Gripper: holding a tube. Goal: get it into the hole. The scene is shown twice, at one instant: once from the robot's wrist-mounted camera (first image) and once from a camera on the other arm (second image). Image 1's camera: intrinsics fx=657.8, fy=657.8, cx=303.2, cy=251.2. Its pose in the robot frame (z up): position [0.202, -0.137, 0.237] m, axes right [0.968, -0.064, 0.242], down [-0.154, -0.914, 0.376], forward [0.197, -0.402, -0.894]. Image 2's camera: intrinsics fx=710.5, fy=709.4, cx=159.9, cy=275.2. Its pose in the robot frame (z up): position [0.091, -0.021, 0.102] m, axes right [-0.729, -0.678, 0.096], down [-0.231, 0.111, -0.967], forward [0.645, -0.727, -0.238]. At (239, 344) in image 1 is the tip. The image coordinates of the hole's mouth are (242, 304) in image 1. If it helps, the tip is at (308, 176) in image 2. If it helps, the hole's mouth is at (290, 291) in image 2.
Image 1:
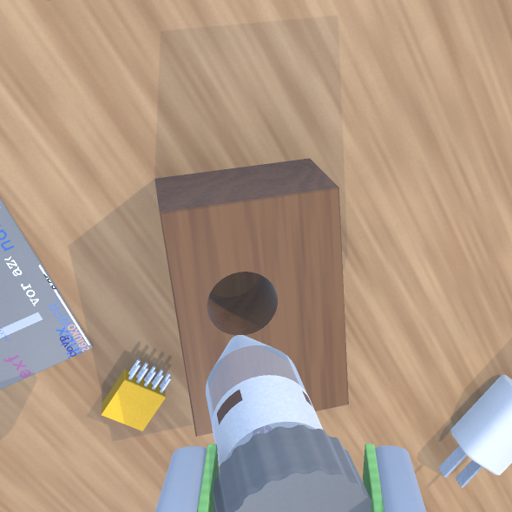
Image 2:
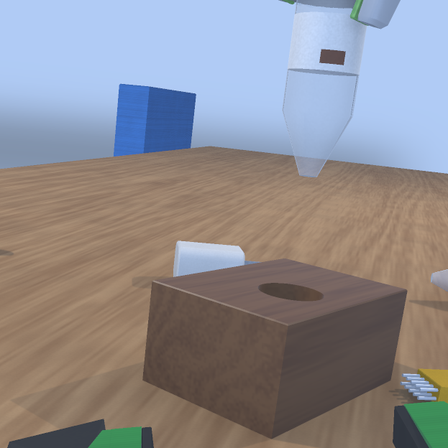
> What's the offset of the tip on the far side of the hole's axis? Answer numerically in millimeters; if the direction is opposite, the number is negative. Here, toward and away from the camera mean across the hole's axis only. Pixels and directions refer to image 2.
-13.1
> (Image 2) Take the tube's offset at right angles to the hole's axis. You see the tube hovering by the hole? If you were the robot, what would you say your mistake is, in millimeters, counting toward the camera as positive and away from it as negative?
+13.1 mm
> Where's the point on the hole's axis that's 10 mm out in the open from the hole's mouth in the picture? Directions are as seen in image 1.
(247, 318)
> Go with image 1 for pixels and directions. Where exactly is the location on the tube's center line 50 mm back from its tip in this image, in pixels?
(277, 467)
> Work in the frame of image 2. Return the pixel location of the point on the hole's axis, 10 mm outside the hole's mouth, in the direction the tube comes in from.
(294, 265)
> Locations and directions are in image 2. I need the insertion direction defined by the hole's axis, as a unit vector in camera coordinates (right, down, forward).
[-0.10, 0.97, 0.24]
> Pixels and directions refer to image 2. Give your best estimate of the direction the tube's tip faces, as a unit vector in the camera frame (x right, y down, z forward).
[-0.09, 0.97, 0.24]
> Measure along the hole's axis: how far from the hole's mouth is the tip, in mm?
43.5 mm
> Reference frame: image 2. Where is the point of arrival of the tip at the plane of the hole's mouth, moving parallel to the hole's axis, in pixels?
(289, 300)
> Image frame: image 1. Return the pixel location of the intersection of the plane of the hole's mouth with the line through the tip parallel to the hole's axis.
(219, 277)
